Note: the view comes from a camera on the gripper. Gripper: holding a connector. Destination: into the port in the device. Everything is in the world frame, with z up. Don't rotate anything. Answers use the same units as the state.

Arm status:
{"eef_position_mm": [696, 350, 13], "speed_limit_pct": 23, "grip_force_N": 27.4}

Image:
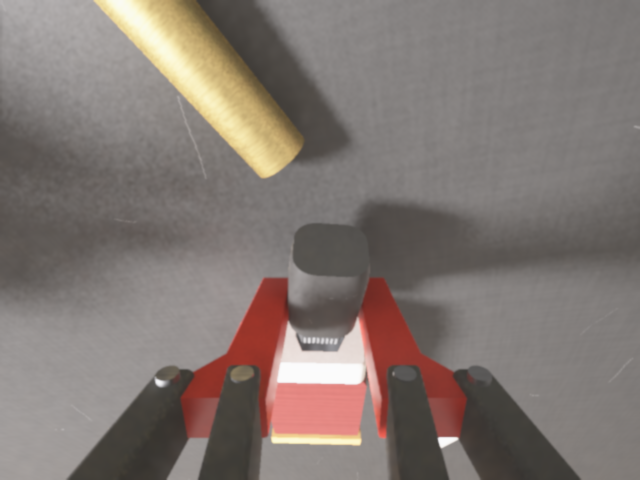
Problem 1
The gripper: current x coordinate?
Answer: 696 mm
